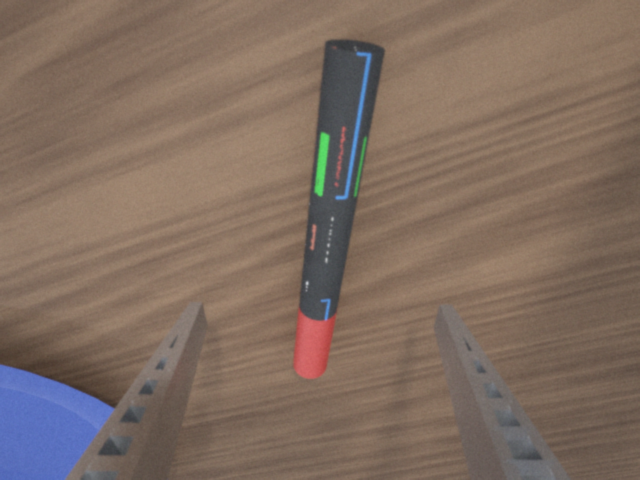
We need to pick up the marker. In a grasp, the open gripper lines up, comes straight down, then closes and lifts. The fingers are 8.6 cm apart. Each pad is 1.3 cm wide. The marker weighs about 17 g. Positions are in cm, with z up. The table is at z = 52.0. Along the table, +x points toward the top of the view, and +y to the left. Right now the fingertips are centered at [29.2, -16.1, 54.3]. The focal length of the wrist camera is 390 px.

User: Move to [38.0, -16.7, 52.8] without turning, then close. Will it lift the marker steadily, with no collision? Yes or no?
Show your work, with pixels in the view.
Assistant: Open fingertips: [182, 49] and [501, 51]
Their height above the table: 0.8 cm
Way in: clear.
The fingers overlap it by 0.9 cm from their tips.
Width at the pads: 1.6 cm
Once gripped, the pads press on it head-on.
Weight: about 17 g
Center of mass: [326, 251], 6.8 cm horizontally from the middle of where it's gripped
The pads can hold that.
Answer: Yes

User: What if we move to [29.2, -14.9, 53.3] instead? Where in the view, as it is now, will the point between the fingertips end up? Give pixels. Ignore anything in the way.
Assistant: [290, 296]

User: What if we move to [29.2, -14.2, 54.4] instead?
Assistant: [268, 317]

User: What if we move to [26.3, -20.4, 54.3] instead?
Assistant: [422, 364]

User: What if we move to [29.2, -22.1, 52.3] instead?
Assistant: [465, 279]
